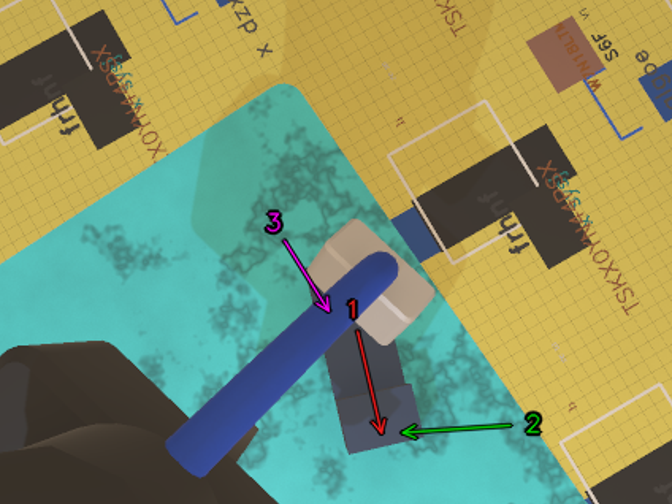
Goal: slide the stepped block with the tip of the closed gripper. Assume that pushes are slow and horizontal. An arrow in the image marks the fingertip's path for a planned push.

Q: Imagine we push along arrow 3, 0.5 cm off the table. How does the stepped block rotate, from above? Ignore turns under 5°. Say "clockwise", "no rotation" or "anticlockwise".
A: no rotation
